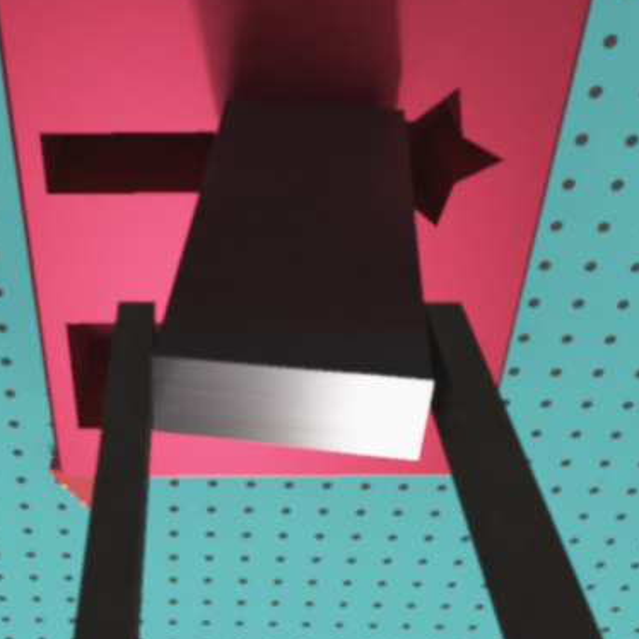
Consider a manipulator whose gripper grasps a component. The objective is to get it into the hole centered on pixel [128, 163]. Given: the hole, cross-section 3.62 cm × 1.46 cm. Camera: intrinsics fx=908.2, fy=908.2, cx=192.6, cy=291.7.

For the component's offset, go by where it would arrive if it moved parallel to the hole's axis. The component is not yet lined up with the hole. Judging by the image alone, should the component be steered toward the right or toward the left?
Toward the left

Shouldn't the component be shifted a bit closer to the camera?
No

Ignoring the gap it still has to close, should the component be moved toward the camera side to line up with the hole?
No

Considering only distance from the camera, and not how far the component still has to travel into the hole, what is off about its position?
It is too close to the camera

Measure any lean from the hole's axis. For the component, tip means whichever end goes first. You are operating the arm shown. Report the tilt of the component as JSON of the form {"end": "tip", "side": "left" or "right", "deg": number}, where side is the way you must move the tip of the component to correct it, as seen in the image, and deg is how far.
{"end": "tip", "side": "left", "deg": 8}
